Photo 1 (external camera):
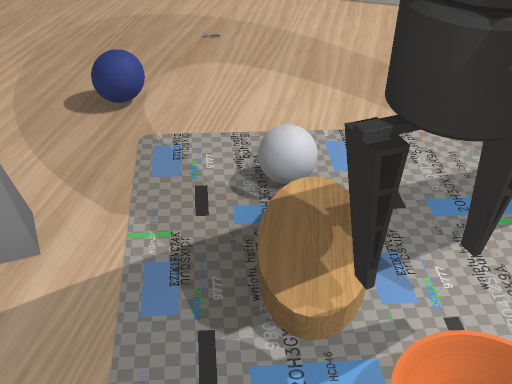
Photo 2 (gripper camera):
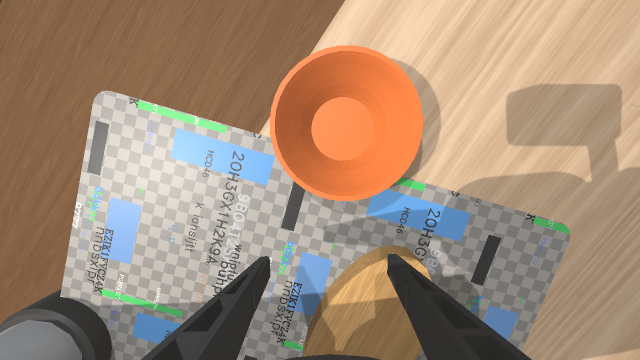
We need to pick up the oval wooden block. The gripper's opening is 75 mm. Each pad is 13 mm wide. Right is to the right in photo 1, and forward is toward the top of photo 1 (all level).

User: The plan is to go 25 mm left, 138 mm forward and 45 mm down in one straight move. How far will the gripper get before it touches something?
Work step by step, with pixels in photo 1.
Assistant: Path of the gripper's tip: (419, 264) to (346, 194)
Height above the table: 56 mm to 10 mm
After 109 mm, a finger hits the oval wooden block at (315, 215).
Answer: About 109 mm
